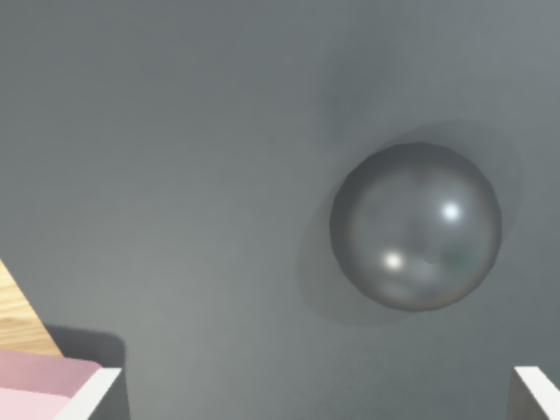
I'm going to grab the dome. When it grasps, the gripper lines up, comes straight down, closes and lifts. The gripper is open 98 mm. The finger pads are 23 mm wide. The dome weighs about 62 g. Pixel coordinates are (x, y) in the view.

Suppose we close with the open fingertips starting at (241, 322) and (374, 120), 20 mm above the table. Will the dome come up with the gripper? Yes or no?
No
